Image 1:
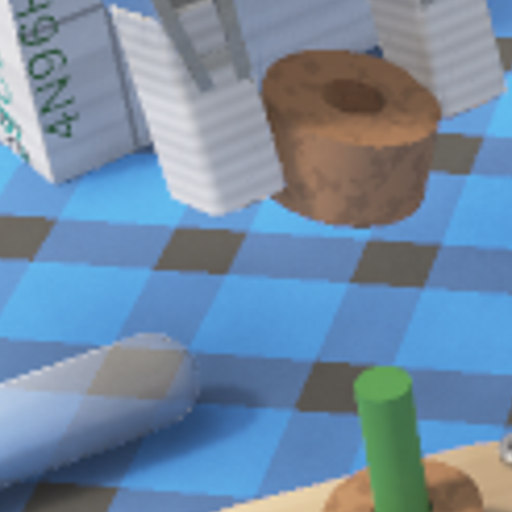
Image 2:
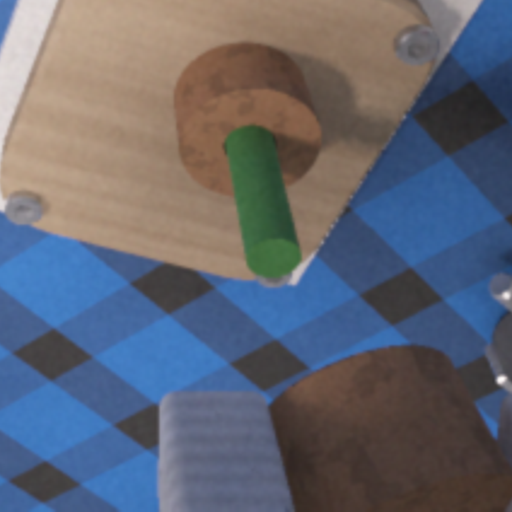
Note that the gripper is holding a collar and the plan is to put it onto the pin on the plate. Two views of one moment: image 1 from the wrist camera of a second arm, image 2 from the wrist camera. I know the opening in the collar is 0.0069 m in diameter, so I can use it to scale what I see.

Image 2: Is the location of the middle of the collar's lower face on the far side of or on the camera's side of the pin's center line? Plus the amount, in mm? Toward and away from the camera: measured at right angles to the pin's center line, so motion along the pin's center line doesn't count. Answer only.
6 mm to the camera's side
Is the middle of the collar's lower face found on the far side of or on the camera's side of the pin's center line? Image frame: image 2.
Camera's side
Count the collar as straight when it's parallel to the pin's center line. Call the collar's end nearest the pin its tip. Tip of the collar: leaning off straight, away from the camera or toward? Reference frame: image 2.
Toward
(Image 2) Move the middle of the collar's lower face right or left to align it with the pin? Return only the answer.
Left
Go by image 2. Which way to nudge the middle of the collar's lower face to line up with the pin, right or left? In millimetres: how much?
4 mm left
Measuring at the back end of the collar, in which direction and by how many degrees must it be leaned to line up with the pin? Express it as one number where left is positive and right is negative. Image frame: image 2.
+11°
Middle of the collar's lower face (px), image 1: (338, 179)
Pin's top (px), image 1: (382, 383)
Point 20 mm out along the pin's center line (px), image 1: (359, 234)
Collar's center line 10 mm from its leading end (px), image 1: (352, 99)
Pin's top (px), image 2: (273, 258)
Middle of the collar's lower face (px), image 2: (352, 402)
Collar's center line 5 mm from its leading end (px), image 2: (379, 461)
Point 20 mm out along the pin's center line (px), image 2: (309, 428)
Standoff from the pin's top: 22 mm
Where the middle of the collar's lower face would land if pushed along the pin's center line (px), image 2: (302, 212)
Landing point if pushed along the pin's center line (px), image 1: (364, 344)
